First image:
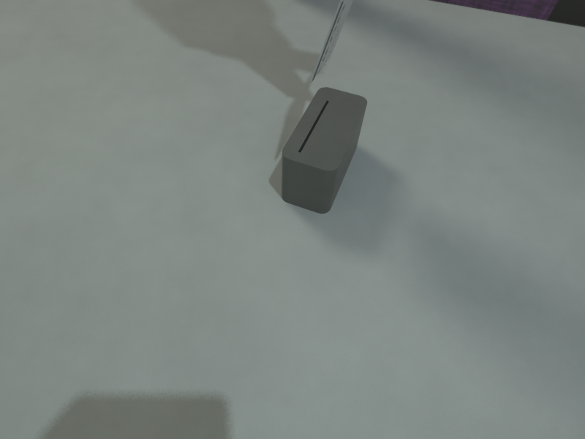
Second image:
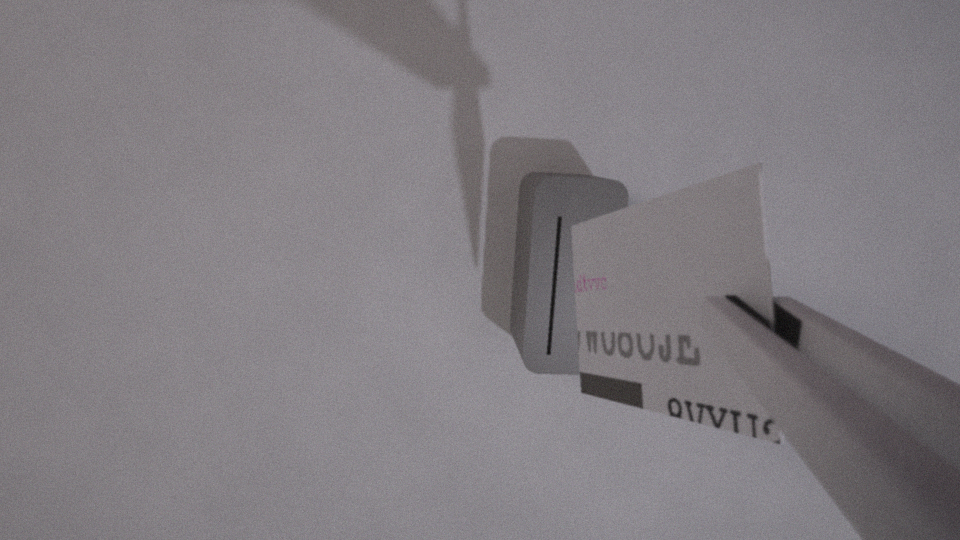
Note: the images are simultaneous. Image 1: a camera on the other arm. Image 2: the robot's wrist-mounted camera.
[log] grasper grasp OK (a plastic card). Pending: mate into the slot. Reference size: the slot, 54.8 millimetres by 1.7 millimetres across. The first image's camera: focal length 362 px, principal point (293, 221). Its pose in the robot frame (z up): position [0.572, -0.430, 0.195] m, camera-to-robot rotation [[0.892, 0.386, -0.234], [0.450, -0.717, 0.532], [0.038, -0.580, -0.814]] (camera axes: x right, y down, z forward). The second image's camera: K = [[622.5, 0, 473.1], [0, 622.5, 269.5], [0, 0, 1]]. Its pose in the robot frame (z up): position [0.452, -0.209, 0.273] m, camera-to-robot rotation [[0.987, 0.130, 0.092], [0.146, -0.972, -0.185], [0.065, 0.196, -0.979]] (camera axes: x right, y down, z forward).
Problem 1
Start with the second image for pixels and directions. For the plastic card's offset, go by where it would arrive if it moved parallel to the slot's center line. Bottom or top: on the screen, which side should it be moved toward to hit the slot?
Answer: bottom
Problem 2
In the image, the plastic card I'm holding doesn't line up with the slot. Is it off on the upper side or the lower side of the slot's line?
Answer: upper
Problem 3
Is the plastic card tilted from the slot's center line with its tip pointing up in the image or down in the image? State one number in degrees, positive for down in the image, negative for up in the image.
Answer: 15
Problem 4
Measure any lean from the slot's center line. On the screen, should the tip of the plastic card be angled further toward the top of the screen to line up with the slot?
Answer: Yes
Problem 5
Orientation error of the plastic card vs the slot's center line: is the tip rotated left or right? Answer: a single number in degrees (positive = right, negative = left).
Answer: -12
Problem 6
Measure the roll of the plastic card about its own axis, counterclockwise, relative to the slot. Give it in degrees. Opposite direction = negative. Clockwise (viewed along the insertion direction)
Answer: 3
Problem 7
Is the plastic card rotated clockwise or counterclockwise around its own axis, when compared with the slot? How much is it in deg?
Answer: Counterclockwise, 3 deg
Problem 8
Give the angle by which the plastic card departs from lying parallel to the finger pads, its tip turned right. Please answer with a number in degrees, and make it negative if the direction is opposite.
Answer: -16
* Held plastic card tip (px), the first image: (321, 68)
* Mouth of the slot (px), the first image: (314, 124)
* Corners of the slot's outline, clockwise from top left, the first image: (326, 101), (328, 101), (301, 151), (298, 151)
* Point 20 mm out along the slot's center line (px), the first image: (317, 98)
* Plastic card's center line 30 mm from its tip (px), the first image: (343, 10)
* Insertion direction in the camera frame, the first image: [-0.04, 0.58, 0.81]
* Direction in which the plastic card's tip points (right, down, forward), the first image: [-0.32, 0.69, 0.65]
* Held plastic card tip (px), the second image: (577, 308)
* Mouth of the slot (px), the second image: (554, 287)
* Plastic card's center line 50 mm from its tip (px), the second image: (664, 305)
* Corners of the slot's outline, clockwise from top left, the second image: (557, 218), (561, 218), (550, 353), (546, 353)
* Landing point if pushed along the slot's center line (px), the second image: (554, 282)
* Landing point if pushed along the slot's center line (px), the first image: (315, 123)
